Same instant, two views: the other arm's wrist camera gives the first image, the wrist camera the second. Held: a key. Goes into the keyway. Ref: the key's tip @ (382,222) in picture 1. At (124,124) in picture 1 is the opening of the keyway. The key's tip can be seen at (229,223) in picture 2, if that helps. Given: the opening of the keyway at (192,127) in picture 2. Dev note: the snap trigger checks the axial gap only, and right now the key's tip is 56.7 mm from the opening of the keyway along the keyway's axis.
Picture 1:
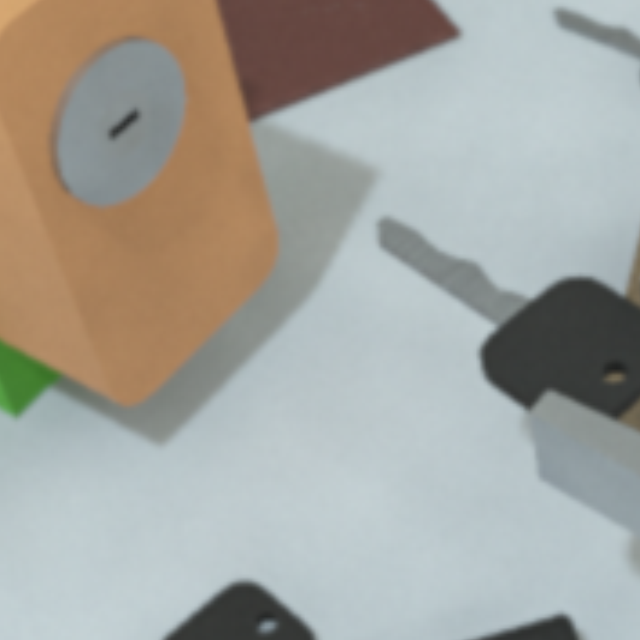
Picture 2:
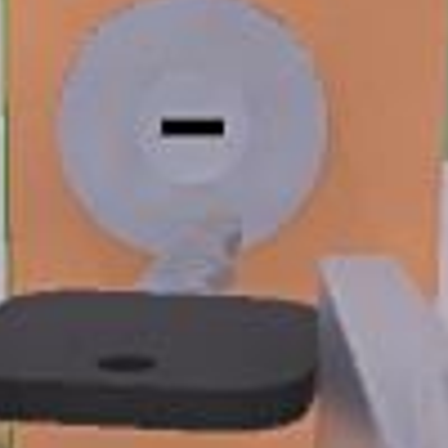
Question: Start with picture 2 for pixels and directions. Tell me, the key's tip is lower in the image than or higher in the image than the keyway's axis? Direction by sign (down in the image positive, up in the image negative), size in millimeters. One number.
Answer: -1.3
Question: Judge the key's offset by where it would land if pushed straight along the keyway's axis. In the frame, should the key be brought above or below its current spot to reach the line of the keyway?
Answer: Below
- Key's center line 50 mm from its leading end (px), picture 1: (609,373)
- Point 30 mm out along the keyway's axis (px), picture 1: (252,181)
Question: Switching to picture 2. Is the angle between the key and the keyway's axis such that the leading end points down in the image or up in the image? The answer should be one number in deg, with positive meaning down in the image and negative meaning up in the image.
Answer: 0
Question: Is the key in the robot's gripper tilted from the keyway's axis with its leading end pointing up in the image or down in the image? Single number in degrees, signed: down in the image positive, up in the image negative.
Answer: 0
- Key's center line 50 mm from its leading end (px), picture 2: (129,379)
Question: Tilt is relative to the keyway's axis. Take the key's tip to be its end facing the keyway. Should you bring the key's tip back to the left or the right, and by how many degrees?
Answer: The left, 10°
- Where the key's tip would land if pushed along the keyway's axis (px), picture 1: (129,112)
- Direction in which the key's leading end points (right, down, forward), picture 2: [0.18, -0.29, 0.94]
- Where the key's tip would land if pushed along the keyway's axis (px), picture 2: (208,116)
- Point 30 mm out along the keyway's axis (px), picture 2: (199,179)
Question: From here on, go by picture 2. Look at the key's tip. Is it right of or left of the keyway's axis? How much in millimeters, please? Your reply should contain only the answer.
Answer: Right, 1.9 mm
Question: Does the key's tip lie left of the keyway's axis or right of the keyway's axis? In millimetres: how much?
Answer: Right, 1.9 mm
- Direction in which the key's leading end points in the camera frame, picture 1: [-0.71, -0.46, 0.54]
